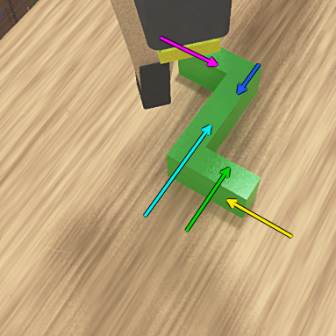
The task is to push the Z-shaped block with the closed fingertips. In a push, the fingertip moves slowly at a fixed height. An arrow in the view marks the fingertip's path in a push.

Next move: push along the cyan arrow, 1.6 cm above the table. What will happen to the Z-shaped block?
It slides along with almost no turn.
